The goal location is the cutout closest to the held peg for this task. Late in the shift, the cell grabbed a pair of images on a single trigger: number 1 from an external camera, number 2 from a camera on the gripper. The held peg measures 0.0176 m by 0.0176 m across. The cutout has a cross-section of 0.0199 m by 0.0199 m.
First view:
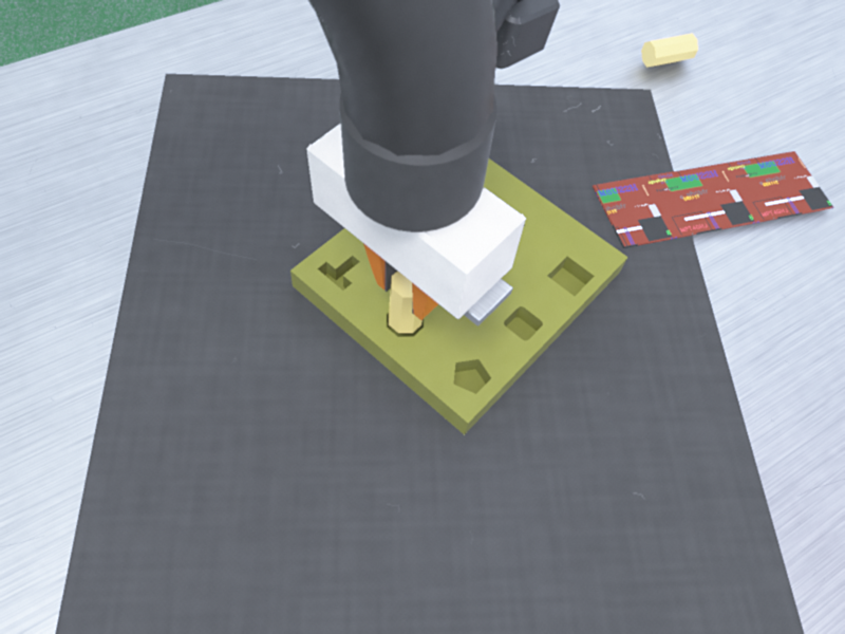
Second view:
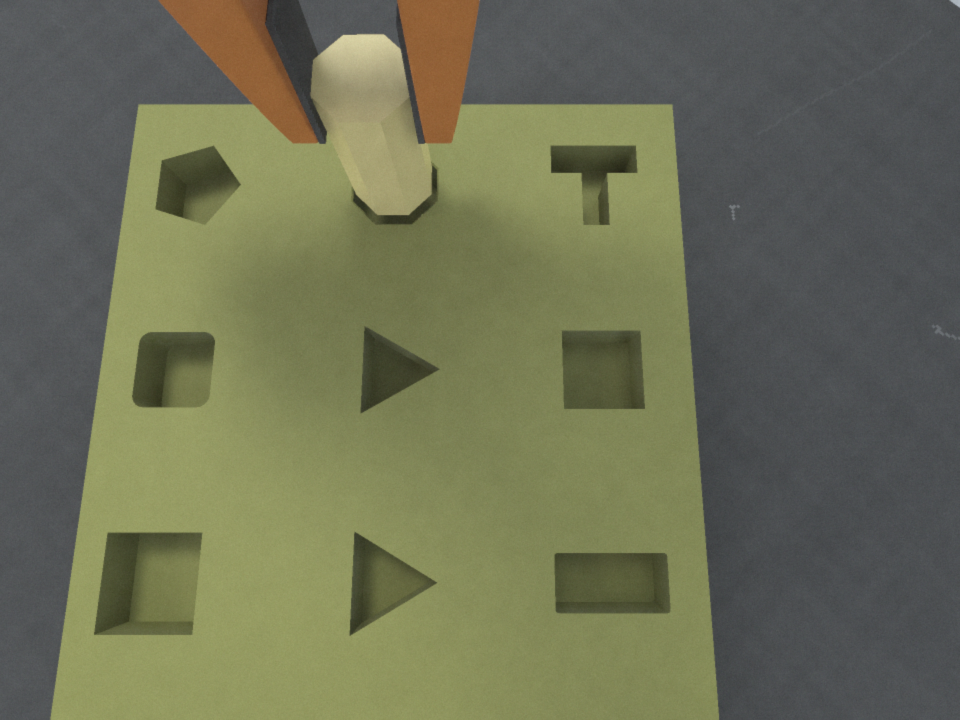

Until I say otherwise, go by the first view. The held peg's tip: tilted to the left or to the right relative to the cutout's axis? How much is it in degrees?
0°
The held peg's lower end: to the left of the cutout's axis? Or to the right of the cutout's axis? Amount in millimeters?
0.2 mm left
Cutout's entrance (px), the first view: (405, 320)
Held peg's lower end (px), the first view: (404, 318)
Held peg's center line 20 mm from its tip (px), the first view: (407, 299)
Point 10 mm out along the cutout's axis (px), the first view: (406, 310)
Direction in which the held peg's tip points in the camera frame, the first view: [-0.08, 0.51, 0.86]
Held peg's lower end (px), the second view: (394, 180)
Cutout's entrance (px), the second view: (395, 184)
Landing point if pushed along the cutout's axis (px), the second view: (395, 183)
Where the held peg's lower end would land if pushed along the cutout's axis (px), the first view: (404, 320)
